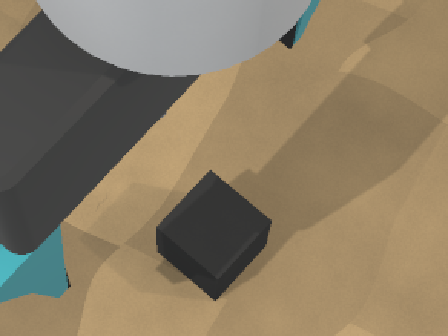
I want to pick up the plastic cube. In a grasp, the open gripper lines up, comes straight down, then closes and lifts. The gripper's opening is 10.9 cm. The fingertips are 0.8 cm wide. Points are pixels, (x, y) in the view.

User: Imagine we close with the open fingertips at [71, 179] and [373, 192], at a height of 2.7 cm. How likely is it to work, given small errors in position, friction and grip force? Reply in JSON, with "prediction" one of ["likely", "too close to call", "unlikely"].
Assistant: {"prediction": "unlikely"}
